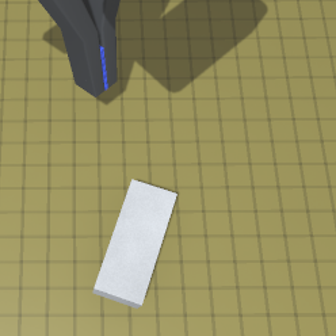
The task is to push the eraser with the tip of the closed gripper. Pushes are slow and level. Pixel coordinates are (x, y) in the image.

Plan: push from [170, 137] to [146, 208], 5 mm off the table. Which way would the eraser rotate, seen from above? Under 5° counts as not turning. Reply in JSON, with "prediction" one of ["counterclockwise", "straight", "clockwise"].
{"prediction": "straight"}
